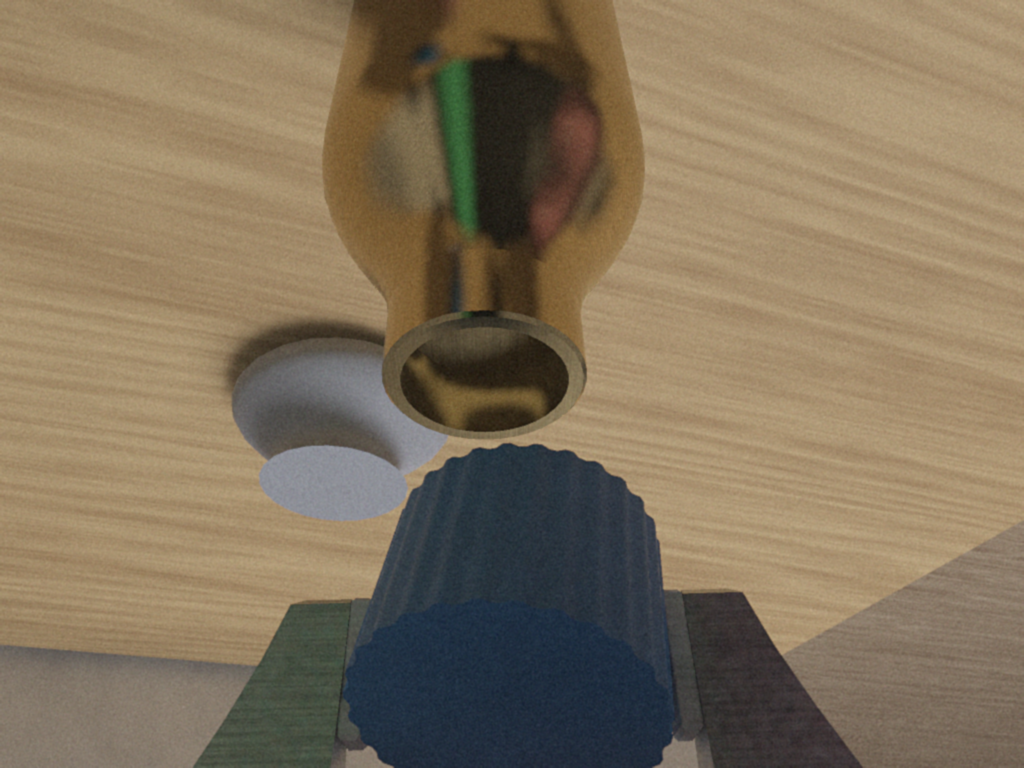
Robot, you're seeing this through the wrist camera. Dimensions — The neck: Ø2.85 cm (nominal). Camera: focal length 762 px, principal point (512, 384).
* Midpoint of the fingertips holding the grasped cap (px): (516, 601)
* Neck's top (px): (484, 384)
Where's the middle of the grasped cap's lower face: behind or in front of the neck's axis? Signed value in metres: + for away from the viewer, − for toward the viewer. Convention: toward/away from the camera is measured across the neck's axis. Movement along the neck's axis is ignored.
0.0053
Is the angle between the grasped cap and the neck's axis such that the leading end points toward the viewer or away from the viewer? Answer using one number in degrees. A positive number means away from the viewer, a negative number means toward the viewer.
21
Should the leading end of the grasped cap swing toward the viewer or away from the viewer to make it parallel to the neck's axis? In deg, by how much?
21° toward
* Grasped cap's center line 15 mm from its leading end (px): (514, 645)
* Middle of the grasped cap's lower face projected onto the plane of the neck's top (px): (521, 406)
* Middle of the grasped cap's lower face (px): (527, 549)
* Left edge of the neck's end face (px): (386, 386)
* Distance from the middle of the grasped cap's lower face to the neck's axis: 0.0074 m
